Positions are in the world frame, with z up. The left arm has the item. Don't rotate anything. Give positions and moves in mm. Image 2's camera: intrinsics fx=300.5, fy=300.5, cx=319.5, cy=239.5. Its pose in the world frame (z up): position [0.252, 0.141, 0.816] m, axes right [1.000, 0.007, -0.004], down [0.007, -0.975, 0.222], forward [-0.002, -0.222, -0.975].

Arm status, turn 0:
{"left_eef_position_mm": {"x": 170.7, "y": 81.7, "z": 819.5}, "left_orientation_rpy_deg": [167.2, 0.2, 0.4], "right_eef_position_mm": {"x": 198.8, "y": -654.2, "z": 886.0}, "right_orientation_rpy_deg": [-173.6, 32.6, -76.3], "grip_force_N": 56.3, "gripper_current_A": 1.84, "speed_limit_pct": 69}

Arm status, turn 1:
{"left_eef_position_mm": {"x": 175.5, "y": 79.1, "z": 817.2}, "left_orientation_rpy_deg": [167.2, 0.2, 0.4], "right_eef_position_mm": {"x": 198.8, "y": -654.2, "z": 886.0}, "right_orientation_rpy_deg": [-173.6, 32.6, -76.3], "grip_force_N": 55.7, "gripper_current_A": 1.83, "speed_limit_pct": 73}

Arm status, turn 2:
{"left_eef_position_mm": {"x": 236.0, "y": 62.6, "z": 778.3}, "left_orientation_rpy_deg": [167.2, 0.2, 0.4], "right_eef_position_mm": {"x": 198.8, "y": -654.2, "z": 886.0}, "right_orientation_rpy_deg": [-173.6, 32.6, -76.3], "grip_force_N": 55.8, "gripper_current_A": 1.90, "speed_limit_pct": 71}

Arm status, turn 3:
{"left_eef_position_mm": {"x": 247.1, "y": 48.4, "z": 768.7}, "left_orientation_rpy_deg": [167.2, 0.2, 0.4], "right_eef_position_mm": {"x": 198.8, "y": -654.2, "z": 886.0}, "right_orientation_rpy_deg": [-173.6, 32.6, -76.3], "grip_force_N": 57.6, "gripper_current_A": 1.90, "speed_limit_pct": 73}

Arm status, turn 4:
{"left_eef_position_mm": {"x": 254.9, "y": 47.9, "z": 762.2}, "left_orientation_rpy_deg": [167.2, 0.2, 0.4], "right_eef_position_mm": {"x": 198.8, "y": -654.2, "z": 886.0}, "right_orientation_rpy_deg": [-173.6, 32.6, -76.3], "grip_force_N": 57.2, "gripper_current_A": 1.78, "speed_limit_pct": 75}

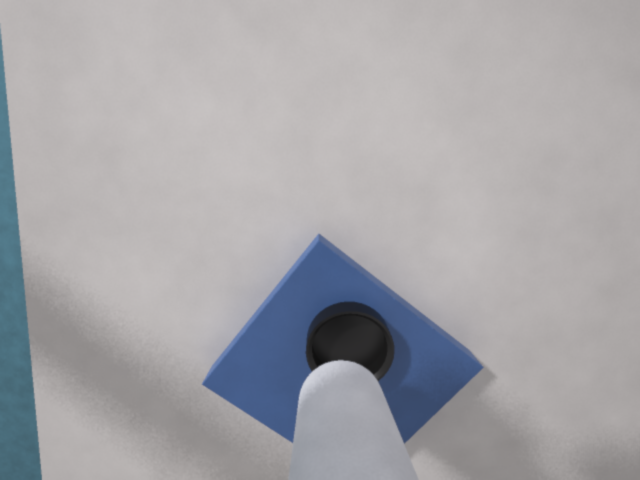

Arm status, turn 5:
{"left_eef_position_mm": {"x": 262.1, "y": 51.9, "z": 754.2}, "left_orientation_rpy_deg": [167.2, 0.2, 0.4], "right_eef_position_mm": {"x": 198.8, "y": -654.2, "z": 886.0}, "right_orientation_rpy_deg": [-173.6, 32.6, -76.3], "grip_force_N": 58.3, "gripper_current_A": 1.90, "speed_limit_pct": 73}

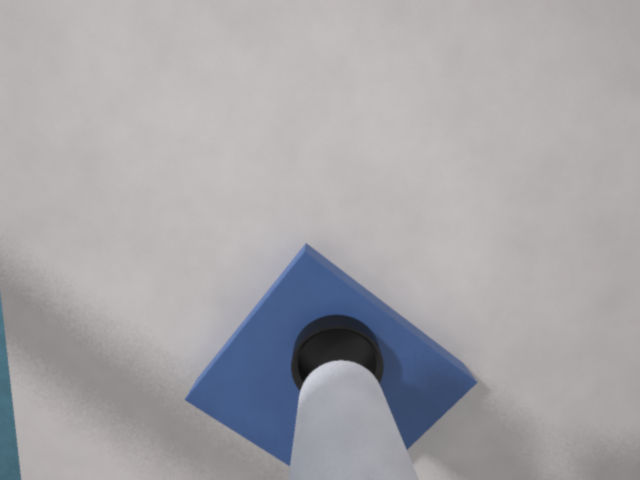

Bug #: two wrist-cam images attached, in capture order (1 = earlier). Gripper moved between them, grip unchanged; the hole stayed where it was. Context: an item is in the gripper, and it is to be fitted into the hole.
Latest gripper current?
1.90 A
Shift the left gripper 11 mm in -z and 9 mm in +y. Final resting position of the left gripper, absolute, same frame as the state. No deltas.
{"x": 262.1, "y": 60.9, "z": 743.2}
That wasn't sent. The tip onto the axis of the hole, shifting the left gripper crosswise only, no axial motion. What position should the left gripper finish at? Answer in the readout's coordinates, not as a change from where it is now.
{"x": 261.4, "y": 54.3, "z": 754.2}
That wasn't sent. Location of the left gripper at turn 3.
{"x": 247.1, "y": 48.4, "z": 768.7}
